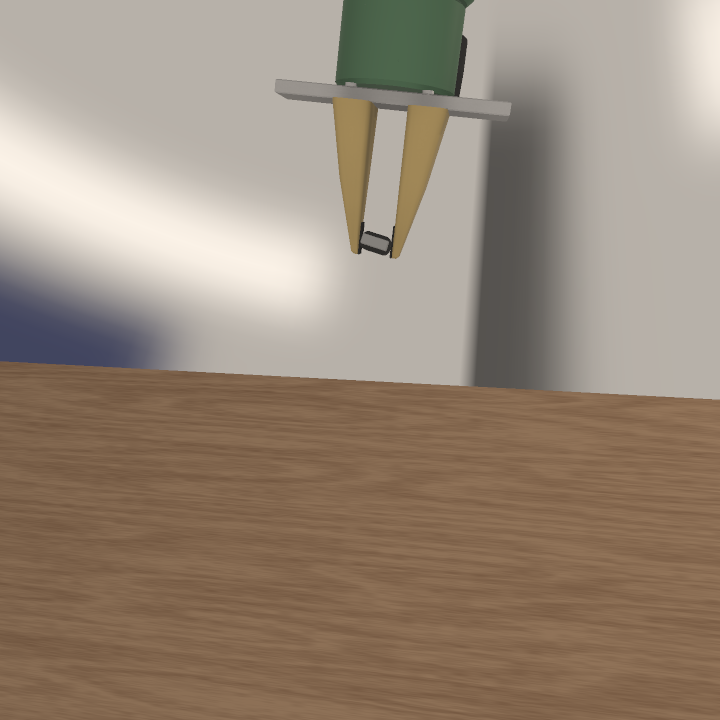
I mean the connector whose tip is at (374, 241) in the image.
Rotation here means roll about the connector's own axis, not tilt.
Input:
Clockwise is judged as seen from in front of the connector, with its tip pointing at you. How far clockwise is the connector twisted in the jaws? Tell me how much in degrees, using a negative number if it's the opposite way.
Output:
11

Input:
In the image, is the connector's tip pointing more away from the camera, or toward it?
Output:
toward

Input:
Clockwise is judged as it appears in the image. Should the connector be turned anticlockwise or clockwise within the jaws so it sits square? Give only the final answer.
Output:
anticlockwise
